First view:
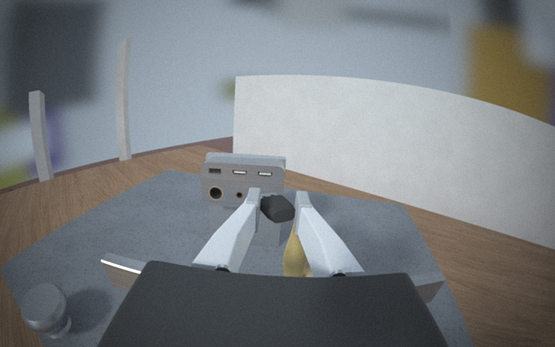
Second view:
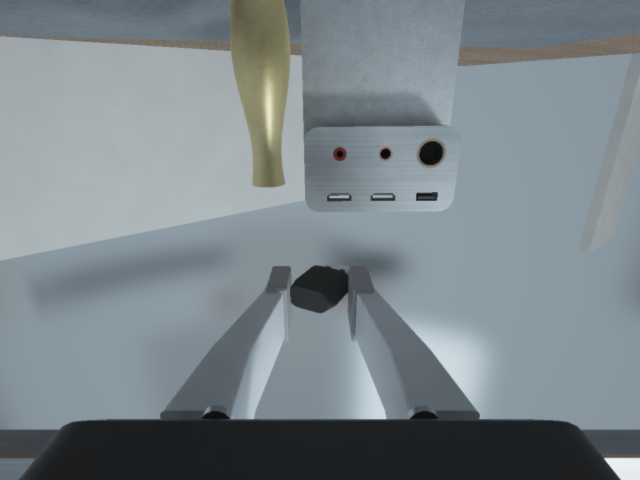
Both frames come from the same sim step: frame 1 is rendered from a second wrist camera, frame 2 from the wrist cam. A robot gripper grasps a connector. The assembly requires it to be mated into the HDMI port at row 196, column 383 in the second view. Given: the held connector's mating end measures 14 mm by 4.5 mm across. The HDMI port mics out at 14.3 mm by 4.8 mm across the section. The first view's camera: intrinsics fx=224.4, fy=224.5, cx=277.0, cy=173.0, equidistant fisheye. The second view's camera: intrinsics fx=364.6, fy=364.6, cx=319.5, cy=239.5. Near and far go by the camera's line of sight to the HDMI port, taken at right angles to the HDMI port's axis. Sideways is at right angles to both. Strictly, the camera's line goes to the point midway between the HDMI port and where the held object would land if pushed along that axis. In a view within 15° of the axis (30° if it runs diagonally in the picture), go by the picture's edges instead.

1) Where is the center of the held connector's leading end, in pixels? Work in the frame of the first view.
[265, 196]

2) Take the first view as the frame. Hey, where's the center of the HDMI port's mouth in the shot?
[239, 172]

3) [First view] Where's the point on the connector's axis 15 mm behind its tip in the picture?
[275, 206]

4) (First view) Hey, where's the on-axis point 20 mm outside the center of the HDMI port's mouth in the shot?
[236, 179]

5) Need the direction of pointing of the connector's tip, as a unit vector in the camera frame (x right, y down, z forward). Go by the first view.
[-0.46, -0.33, 0.82]

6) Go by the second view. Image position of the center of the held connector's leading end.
[339, 269]

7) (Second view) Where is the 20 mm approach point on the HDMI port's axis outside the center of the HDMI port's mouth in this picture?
[389, 206]

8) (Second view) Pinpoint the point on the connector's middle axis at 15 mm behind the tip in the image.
[323, 285]

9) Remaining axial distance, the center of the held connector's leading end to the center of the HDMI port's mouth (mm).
73.1 mm

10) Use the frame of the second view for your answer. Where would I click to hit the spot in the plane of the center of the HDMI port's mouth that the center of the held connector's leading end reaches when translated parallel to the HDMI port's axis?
[333, 214]

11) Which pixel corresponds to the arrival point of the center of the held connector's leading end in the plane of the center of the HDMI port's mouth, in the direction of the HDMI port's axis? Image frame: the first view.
[268, 164]

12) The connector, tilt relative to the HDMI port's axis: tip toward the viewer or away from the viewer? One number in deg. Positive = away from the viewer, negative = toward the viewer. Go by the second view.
11.1

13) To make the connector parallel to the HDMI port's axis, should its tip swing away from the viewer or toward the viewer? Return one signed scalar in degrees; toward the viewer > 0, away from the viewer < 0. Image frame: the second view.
11.1

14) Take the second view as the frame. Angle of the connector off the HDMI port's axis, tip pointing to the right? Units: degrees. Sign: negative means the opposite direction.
25.2

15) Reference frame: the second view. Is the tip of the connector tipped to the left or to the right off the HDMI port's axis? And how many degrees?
25.2° right

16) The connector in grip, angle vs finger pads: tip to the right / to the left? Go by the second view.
Right

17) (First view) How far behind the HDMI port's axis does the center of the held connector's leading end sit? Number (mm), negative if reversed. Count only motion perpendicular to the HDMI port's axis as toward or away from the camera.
-17.3

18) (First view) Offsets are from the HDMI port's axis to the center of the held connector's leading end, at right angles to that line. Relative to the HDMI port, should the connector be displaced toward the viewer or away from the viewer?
Away from the viewer
